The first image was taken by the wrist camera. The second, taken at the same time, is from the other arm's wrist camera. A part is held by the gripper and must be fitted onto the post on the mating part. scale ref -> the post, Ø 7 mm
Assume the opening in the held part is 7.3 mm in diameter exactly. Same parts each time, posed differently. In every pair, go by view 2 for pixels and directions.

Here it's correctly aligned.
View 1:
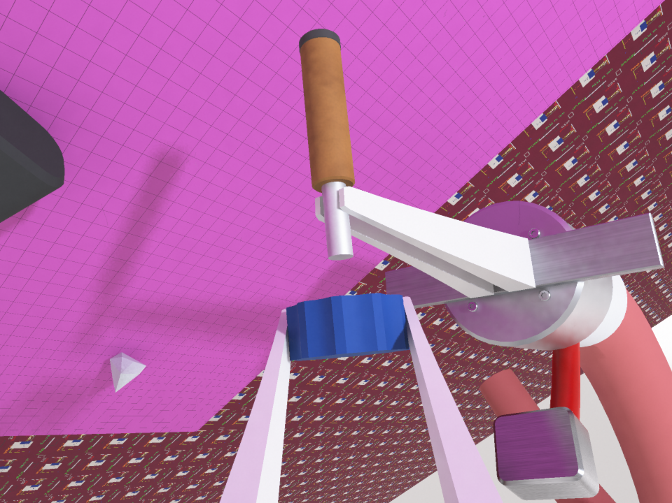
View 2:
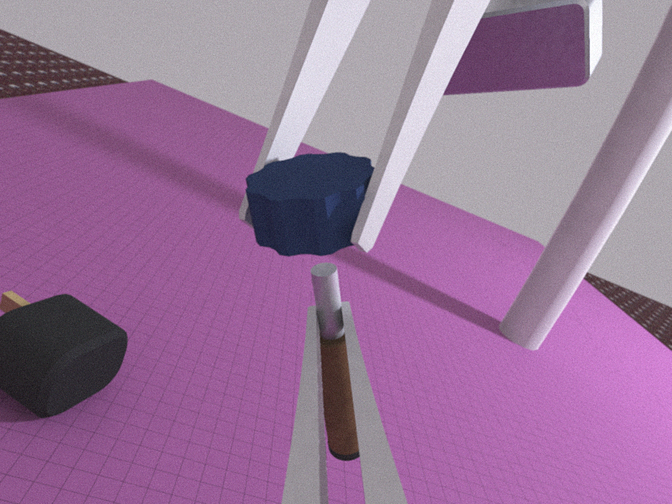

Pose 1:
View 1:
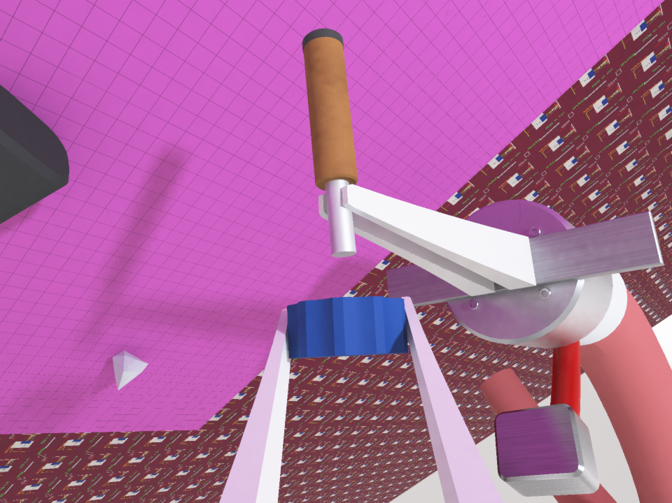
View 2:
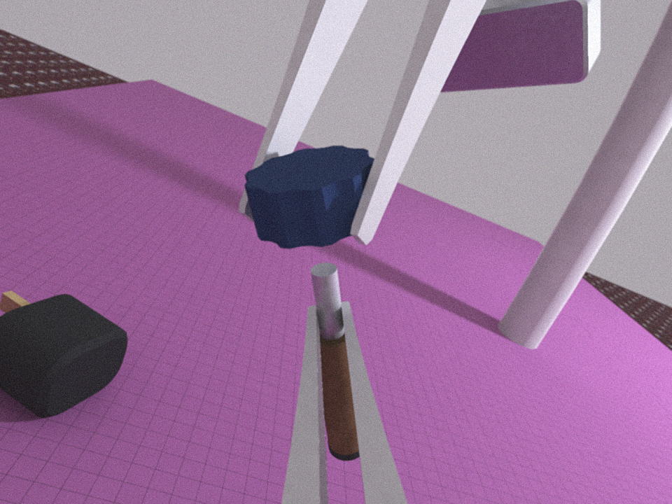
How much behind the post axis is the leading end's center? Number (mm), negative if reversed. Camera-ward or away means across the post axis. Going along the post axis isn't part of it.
1.5
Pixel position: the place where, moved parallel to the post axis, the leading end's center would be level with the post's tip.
(324, 266)

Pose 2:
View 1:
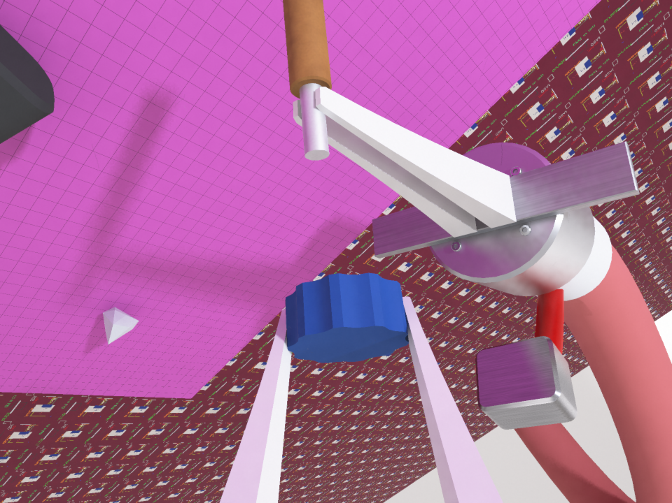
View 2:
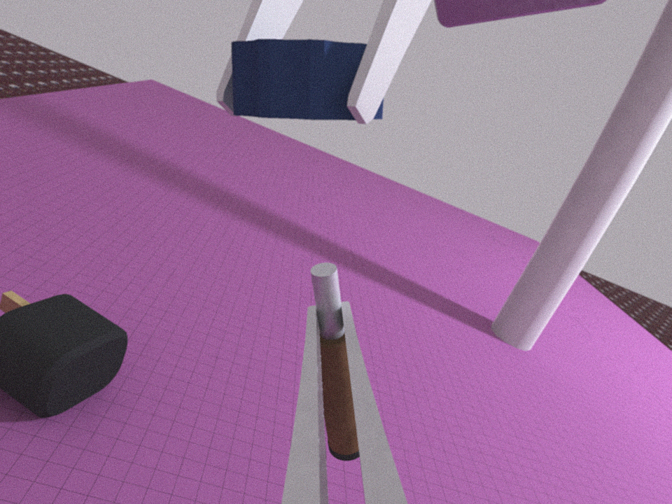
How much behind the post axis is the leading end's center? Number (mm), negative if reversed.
-4.5
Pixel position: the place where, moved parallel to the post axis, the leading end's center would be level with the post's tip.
(329, 277)

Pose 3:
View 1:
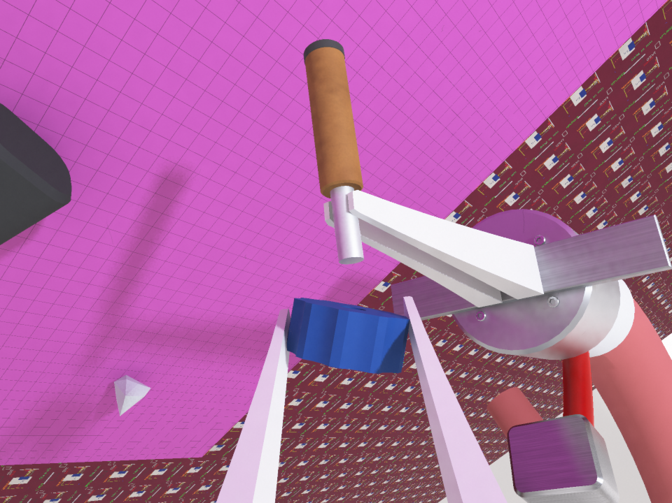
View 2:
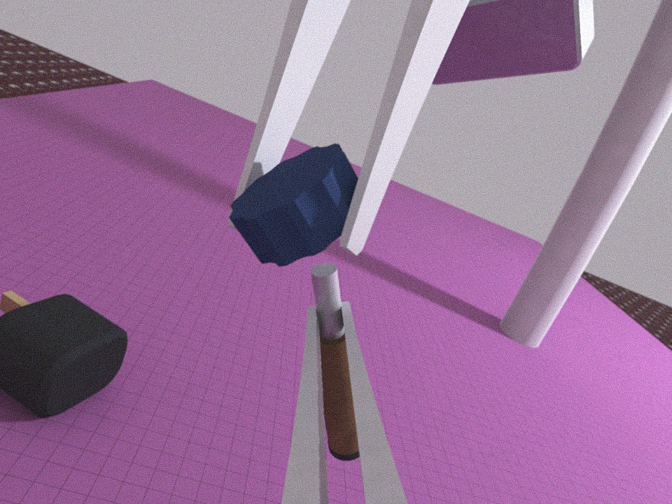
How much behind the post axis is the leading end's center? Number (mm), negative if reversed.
0.4
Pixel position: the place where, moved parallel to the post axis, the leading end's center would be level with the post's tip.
(318, 269)

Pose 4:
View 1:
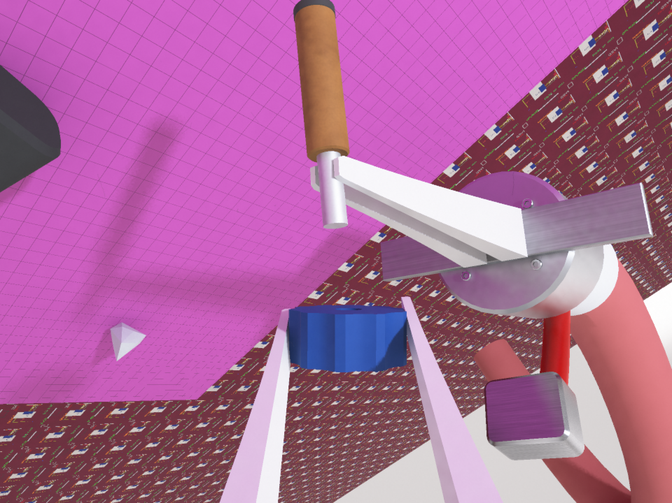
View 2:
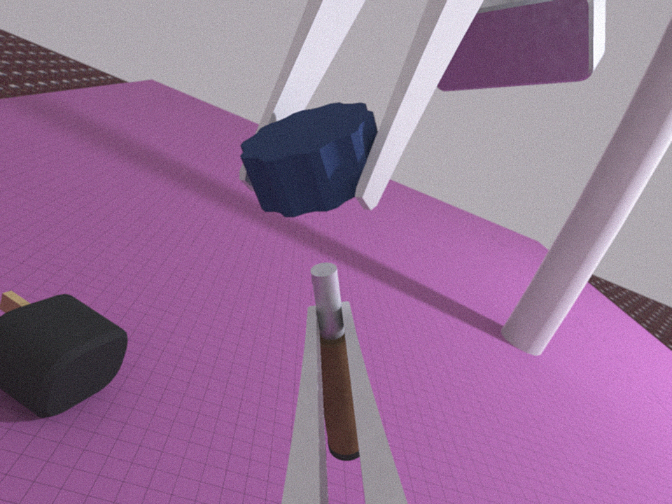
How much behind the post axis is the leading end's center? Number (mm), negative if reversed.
1.0
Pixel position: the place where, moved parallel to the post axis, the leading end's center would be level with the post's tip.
(332, 266)
